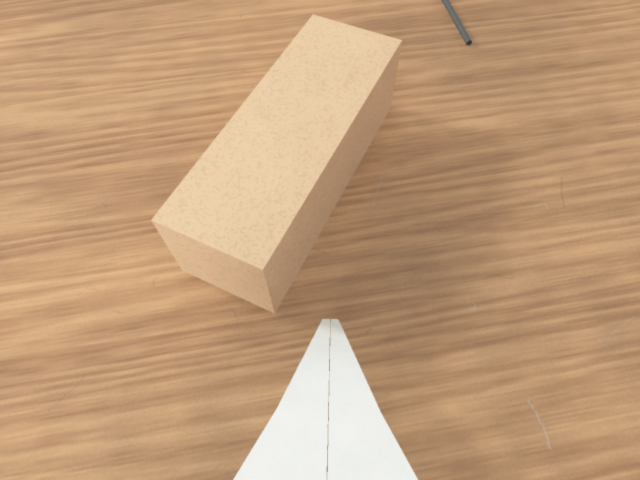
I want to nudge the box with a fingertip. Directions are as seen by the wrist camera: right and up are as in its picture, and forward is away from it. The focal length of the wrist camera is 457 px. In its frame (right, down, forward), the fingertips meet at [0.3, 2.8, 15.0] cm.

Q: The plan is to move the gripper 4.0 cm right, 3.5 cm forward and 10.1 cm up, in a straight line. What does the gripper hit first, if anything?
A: Nothing
